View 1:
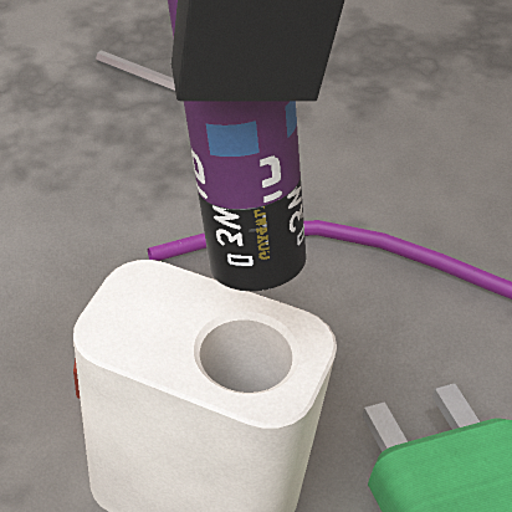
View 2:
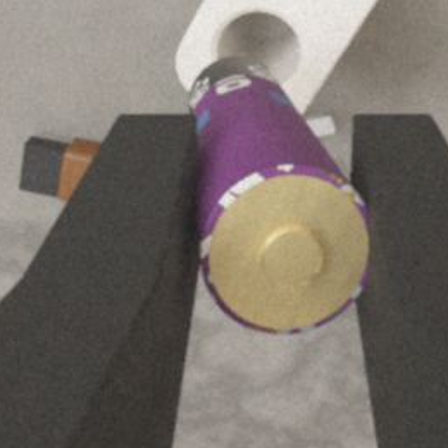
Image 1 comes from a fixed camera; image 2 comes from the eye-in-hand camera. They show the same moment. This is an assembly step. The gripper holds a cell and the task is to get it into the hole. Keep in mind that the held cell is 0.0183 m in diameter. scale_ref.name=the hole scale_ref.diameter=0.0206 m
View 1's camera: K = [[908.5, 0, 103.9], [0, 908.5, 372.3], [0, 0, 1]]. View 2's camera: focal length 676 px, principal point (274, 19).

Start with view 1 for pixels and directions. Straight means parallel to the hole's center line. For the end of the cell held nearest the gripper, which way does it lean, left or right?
left
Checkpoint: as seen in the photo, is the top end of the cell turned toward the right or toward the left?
left
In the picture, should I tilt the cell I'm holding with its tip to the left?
Yes
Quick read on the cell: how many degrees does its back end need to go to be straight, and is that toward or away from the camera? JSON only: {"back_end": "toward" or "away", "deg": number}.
{"back_end": "toward", "deg": 7.7}
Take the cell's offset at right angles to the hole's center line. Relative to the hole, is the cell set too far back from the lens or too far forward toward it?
Too far forward toward the lens, 3.0 mm.
